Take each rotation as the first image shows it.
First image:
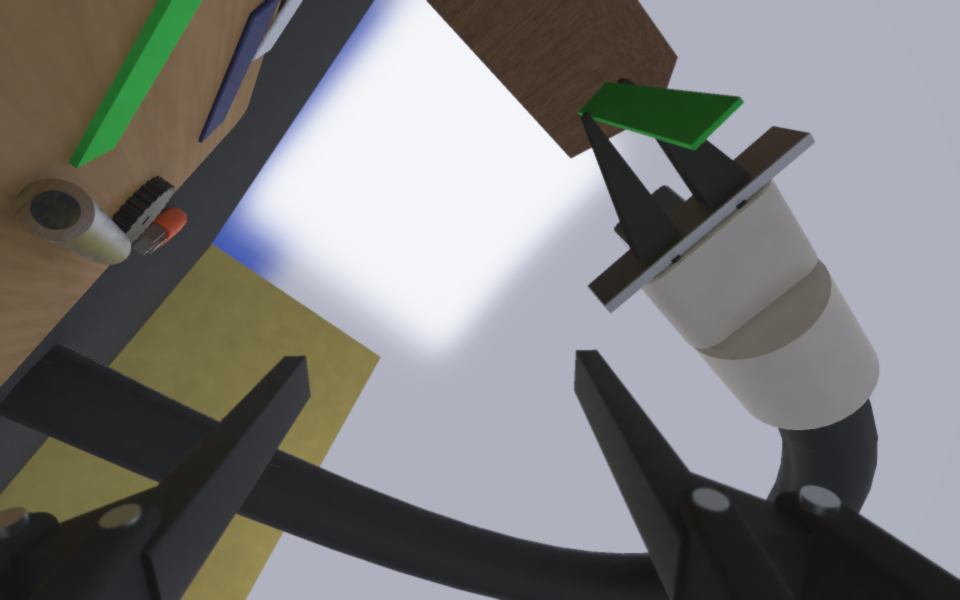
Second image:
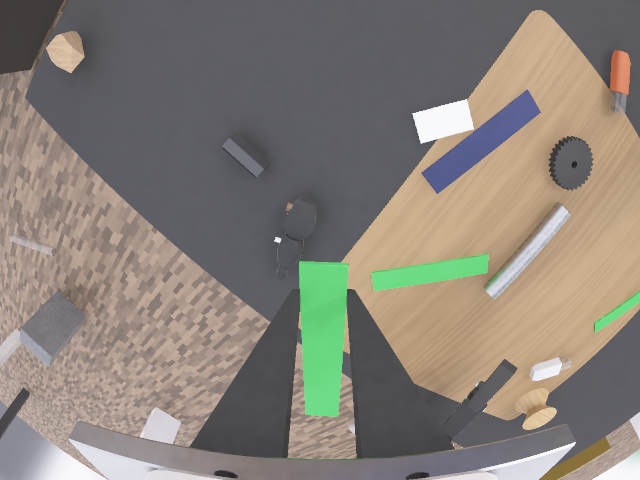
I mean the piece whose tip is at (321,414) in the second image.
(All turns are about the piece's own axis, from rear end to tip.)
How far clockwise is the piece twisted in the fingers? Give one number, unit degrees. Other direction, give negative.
-3
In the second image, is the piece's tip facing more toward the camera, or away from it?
away
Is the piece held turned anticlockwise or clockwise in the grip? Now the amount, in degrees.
anticlockwise, 3 degrees
